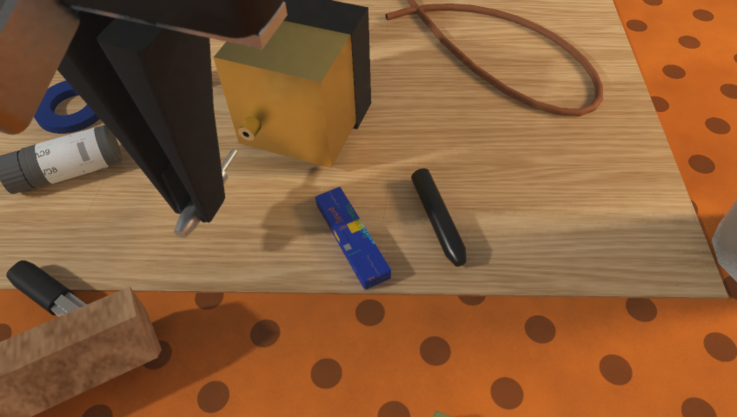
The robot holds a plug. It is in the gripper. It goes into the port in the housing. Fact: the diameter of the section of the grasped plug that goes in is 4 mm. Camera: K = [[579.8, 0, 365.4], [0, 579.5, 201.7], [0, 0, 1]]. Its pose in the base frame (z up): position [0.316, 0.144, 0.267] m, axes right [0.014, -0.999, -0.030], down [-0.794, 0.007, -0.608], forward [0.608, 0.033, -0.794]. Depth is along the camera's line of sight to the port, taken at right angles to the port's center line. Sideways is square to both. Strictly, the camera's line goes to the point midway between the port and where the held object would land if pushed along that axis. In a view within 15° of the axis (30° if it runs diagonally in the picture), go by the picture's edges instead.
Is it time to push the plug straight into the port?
Yes. It's lined up and straight, so guide it straight in.
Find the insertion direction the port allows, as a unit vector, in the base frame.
[0.94, -0.34, 0.00]
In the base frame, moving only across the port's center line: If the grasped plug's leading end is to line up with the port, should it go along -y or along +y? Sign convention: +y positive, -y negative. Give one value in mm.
0.0
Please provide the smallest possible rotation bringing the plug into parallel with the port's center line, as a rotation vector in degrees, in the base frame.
[0, 0, -1]
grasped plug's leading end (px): (235, 150)
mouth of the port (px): (246, 134)
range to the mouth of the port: 34.2 cm
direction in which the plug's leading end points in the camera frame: [0.34, -0.75, 0.56]
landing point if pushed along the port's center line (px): (246, 134)
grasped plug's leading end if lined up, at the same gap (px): (235, 150)
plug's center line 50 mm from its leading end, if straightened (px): (188, 218)
